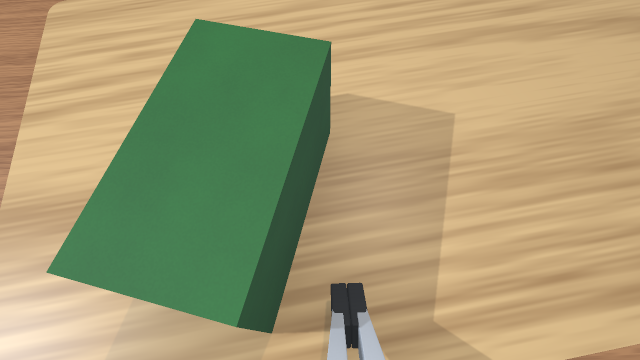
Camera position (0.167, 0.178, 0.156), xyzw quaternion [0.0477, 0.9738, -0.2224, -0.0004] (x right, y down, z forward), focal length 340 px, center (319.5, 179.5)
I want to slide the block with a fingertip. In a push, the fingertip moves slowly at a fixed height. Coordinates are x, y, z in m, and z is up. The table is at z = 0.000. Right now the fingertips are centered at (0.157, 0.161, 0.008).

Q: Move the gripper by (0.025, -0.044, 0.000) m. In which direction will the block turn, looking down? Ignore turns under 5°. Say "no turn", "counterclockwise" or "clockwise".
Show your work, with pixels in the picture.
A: The push goes from (346, 293) to (282, 200).
In the picture, it goes mostly up.
The center of mass is at (234, 179). Projected to the push's height, it's at (246, 200).
The push's line passes right of the center of mass.
Pushing up, right of the center of mass, turns it counterclockwise.
Answer: counterclockwise

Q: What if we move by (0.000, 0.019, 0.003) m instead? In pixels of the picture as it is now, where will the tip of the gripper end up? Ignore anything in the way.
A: (353, 344)

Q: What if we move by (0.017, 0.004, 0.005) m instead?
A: (306, 307)

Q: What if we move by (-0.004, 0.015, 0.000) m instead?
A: (361, 333)

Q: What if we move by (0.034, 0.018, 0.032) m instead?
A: (248, 353)
